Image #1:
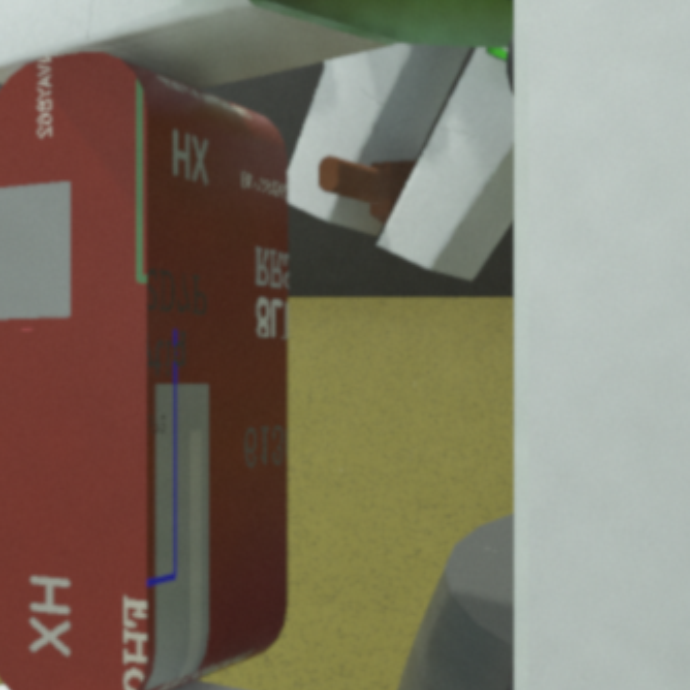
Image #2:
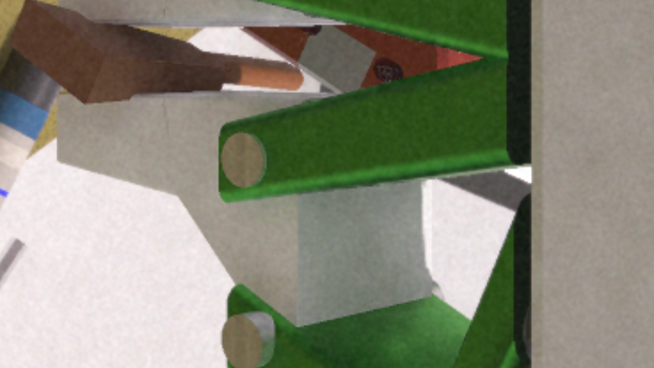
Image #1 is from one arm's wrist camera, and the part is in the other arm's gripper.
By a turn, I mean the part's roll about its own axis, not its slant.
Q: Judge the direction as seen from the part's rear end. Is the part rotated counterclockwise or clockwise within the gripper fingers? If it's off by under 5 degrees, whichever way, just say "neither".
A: Clockwise
